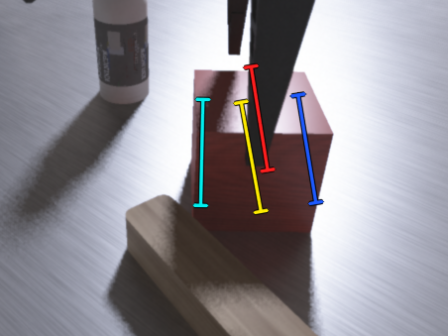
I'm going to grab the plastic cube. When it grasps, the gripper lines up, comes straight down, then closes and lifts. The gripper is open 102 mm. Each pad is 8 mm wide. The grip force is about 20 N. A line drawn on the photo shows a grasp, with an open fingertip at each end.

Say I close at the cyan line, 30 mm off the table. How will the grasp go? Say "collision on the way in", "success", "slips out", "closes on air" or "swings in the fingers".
success
